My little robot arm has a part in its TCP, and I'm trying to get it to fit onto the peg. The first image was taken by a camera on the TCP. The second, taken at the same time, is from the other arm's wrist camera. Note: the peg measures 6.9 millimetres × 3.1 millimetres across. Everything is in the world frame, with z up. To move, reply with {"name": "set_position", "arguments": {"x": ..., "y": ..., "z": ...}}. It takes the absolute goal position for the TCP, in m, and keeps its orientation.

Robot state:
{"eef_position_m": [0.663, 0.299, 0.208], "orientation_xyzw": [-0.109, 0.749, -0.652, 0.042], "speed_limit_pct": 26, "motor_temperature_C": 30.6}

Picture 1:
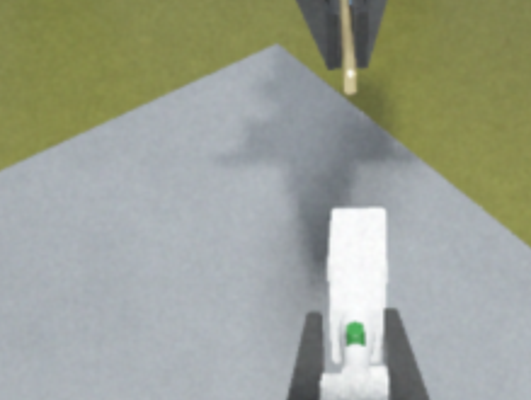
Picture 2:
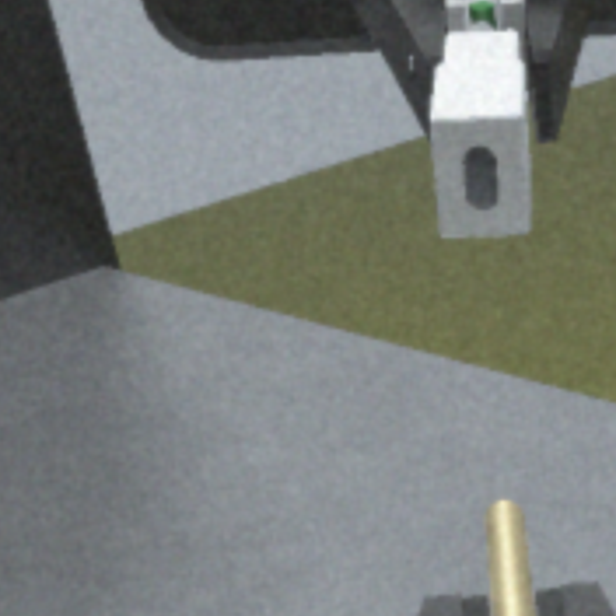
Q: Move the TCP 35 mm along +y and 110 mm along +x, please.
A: {"name": "set_position", "arguments": {"x": 0.773, "y": 0.334, "z": 0.208}}
